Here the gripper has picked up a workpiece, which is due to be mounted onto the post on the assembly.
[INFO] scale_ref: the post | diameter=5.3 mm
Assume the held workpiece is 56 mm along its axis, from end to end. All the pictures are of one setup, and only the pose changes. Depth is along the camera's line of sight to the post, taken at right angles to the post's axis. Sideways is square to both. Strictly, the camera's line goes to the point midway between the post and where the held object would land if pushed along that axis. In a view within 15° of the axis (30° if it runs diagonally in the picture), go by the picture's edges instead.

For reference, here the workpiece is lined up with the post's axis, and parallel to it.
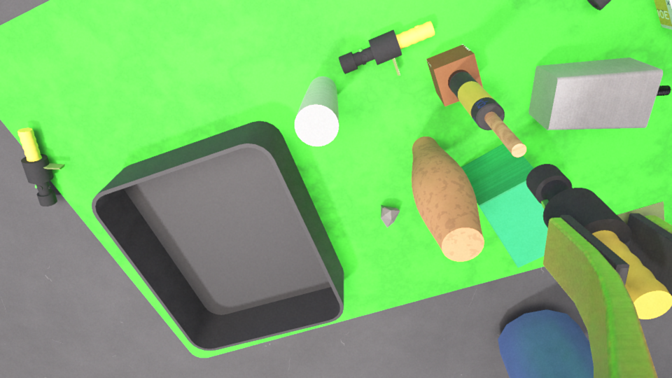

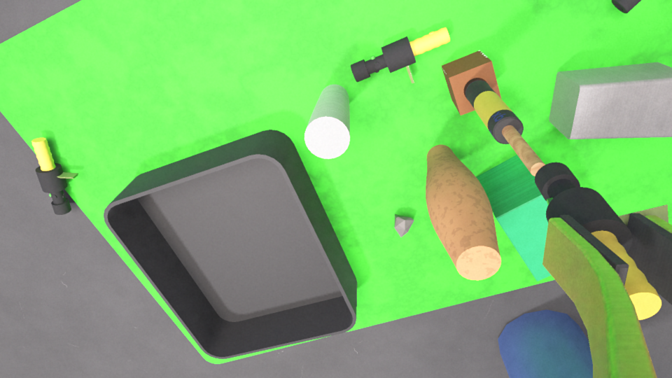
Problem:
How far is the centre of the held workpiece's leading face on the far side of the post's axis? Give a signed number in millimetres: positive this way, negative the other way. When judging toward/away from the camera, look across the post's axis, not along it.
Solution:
-2.4
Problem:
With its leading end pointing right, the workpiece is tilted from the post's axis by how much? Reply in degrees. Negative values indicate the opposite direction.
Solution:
+3
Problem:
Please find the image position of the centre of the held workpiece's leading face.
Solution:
(552, 176)
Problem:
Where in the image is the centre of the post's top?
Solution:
(538, 169)

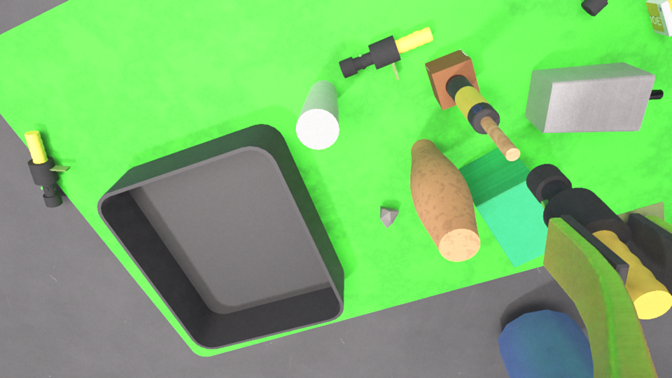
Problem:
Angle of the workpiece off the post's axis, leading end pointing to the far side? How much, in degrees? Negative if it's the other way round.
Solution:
0
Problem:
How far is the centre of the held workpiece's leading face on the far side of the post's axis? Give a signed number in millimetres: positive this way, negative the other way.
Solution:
-2.8
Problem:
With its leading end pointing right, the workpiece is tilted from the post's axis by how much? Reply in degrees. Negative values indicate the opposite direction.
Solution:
0
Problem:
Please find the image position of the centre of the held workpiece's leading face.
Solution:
(542, 178)
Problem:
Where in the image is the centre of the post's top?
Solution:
(512, 154)

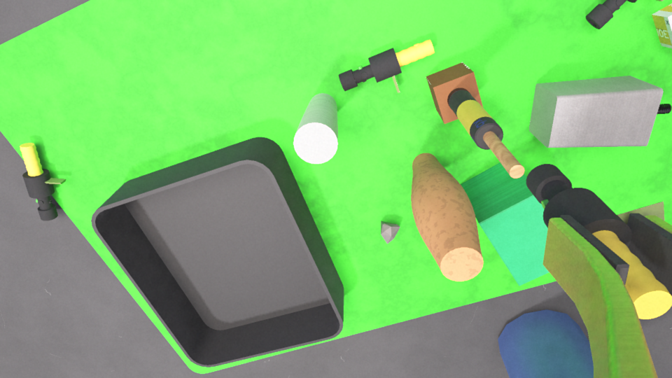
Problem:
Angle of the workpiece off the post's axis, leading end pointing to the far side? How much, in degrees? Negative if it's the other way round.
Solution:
-1
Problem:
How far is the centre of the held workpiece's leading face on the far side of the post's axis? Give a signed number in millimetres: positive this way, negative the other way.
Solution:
-3.5
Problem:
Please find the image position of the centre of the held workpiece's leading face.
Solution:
(542, 178)
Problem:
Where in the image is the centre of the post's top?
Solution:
(516, 171)

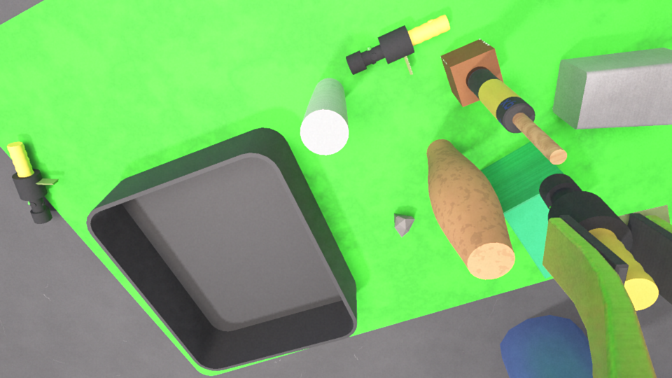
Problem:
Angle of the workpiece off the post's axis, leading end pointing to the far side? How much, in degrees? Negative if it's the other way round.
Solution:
+11
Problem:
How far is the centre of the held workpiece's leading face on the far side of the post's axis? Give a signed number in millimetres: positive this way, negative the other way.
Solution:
+6.8
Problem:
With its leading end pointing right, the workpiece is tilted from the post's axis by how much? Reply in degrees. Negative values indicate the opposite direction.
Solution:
+2
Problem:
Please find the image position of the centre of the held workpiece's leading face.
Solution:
(556, 188)
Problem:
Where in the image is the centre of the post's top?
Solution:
(558, 157)

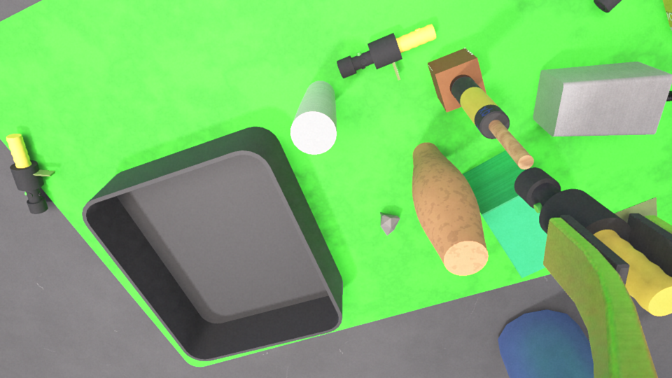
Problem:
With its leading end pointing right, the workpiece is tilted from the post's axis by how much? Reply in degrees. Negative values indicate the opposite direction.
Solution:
-7
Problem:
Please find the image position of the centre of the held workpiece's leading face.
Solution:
(530, 182)
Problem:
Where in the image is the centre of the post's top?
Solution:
(525, 162)

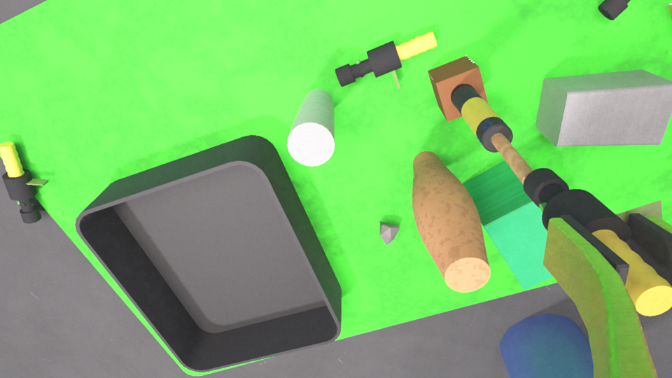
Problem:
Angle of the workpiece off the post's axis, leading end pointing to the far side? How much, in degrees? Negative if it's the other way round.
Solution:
+1
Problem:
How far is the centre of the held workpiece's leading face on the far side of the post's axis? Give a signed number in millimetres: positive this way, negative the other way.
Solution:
-0.3
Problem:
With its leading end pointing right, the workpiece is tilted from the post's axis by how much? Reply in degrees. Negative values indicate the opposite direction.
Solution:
-3
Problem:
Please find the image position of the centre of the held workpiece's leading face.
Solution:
(539, 182)
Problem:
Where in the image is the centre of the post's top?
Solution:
(530, 179)

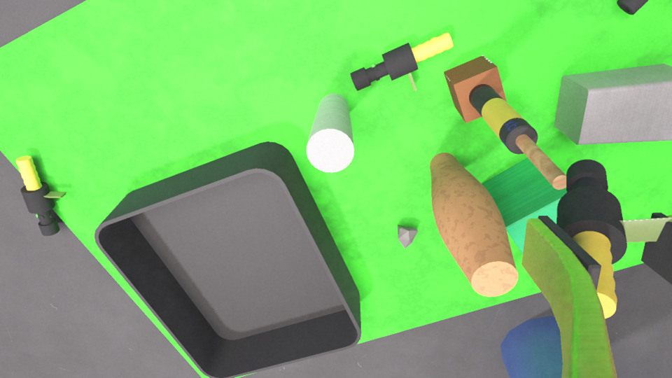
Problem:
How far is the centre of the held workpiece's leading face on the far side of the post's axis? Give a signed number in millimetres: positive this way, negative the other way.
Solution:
-0.3
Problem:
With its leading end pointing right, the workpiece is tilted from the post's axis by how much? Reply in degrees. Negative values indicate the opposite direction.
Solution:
+19
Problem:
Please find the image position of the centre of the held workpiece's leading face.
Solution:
(585, 173)
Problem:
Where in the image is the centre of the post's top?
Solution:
(560, 182)
